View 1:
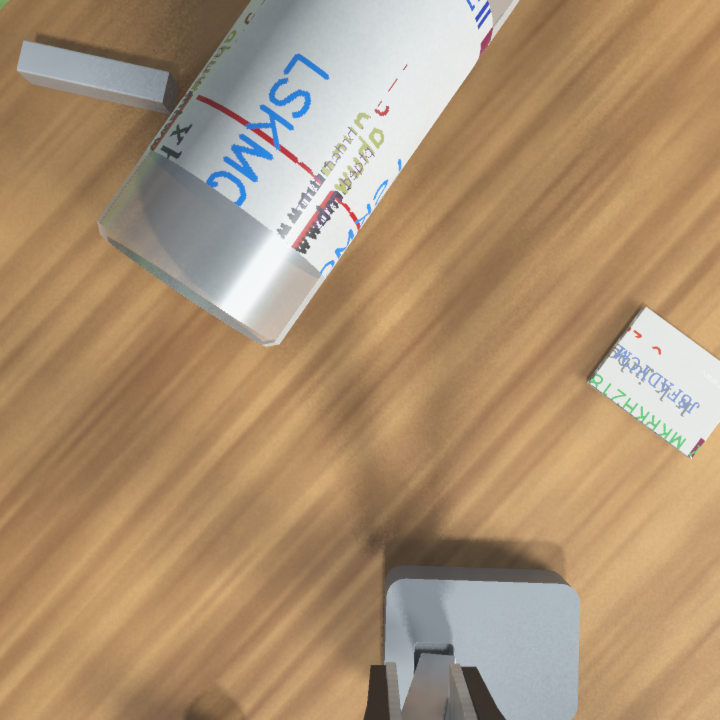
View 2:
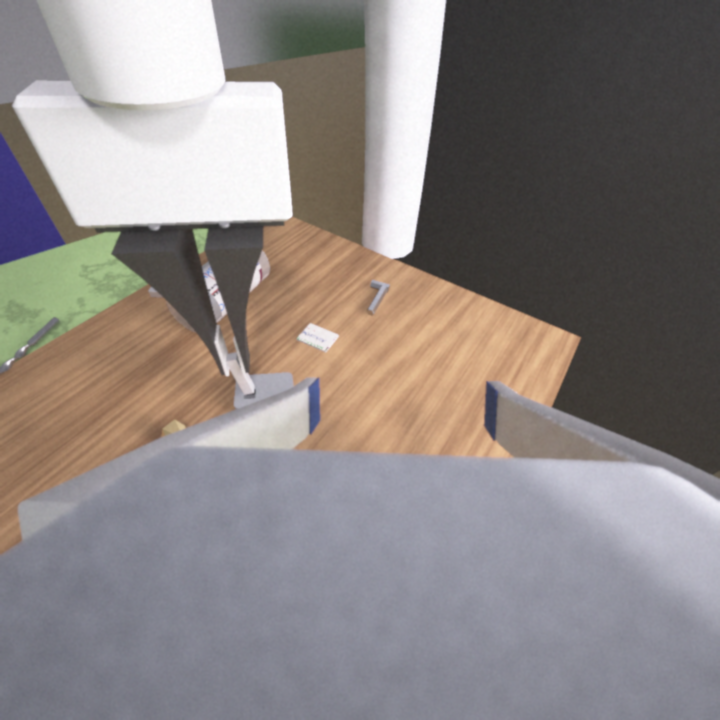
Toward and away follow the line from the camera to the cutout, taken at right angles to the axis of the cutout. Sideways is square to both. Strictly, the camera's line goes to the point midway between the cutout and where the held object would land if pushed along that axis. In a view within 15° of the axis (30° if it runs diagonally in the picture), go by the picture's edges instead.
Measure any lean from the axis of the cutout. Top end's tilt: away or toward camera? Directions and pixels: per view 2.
away

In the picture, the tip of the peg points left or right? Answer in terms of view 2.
right
